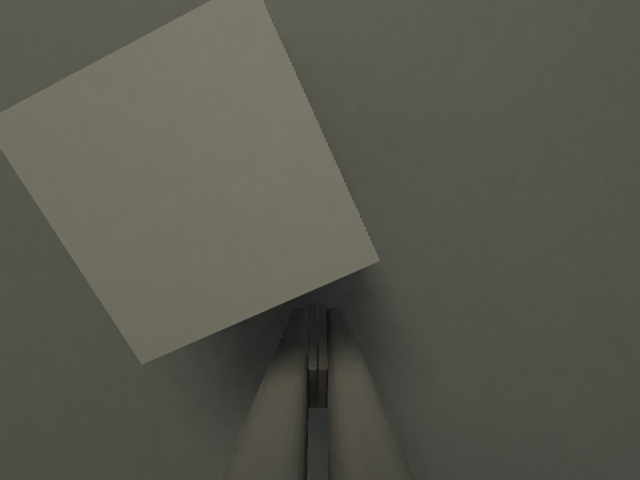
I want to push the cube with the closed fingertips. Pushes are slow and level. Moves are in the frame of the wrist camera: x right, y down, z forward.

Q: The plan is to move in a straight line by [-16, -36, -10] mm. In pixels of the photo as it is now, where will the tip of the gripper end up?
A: [256, 199]

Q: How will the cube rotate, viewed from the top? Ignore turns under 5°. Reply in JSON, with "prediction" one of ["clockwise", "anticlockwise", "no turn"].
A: {"prediction": "no turn"}

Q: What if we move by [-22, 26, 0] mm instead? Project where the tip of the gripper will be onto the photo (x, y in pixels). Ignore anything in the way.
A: [243, 416]

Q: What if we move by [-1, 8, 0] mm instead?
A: [314, 355]

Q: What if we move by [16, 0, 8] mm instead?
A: [369, 321]
